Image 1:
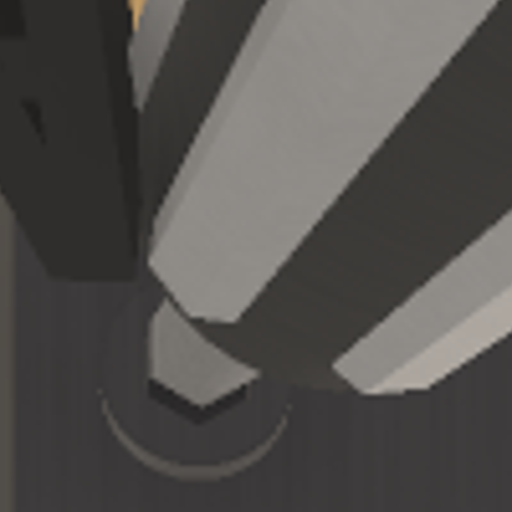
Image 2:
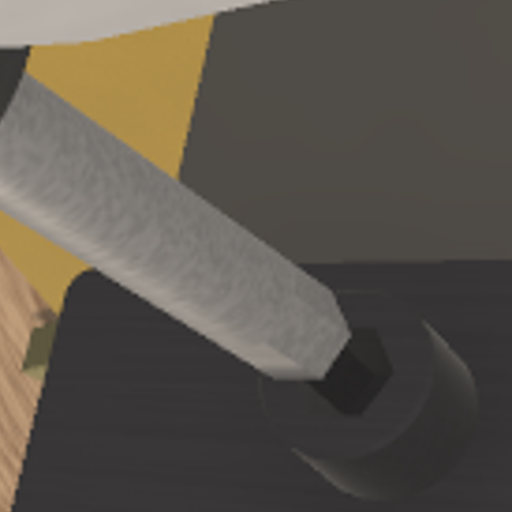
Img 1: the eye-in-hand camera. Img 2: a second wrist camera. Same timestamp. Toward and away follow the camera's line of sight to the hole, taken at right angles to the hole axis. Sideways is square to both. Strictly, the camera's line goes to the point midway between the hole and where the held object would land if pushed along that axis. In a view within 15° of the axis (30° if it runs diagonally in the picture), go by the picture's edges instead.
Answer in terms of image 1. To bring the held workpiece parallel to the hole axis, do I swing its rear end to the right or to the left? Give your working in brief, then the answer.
Tip at (200, 352)
50 mm back along its center line: (318, 203)
If it were straight, that would be at (211, 202)
The difference has a component of 107.8 px to the right
At about 18.6 px/mm, that's 107.8 / 18.6 = 5.8 mm
Its rear end leans asin(5.8 / 50) = 7° that way, so its tip points to the left
Final answer: left
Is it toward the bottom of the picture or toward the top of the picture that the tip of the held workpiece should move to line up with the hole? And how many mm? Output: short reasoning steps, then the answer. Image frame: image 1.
Tip at (200, 352), hole at (198, 367)
Gap along the axis ≈ 7.1 mm
Pushed straight in, it lands at (199, 366)
Its miss has a component of 0.9 px toward the top of the picture
Scale that way ≈ 12.85 px/mm
Offset = 0.9 / 12.85 = 0.1 mm
Final answer: down, 0.1 mm
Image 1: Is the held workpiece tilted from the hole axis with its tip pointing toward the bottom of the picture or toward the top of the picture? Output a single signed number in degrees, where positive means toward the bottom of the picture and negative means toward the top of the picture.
0
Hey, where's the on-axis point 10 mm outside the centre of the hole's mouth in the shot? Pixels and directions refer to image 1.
(199, 346)
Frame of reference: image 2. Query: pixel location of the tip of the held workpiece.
(305, 336)
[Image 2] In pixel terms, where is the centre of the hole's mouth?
(342, 371)
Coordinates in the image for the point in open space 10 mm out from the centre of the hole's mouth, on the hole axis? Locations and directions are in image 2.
(288, 320)
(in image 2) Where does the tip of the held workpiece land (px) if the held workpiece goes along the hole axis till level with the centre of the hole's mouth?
(343, 371)
